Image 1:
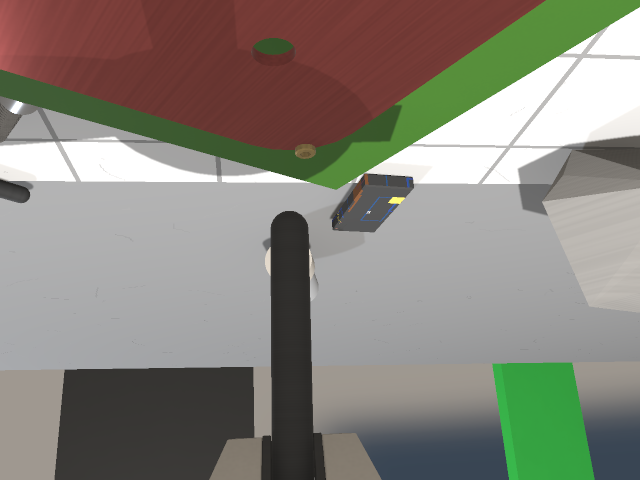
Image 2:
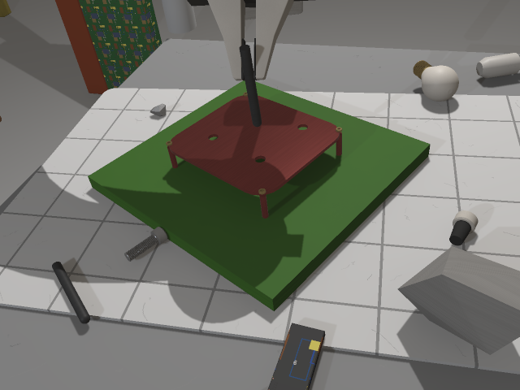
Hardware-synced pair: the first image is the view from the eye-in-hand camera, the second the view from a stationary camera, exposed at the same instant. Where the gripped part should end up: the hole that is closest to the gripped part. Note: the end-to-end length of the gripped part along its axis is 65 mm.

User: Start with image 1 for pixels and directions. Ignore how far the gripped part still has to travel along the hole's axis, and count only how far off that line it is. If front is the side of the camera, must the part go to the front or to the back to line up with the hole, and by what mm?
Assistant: To the front, 3 mm.
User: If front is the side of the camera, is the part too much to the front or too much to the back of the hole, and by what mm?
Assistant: Too much to the back, 3 mm.
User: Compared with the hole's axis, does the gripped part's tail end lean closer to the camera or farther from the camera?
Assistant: Farther
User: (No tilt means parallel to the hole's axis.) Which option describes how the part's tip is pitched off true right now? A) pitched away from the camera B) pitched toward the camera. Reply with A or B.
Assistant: B
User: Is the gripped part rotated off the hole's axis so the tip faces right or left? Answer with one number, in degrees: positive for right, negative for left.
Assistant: 1
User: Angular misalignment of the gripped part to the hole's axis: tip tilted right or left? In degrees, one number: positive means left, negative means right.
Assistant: -1
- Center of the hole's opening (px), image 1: [273, 52]
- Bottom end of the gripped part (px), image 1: [289, 211]
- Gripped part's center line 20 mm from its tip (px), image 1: [290, 319]
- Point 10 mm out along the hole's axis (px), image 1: [274, 95]
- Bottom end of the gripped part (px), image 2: [257, 125]
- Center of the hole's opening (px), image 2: [260, 159]
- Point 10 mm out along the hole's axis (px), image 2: [258, 148]
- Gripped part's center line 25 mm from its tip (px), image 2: [253, 98]
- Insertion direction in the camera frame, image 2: [0.10, 0.75, 0.65]
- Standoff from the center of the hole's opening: 33 mm
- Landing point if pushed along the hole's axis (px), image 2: [262, 161]
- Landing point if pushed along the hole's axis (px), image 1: [283, 61]
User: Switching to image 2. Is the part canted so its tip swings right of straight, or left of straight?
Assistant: Right
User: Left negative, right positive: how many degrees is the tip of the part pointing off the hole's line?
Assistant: 2°
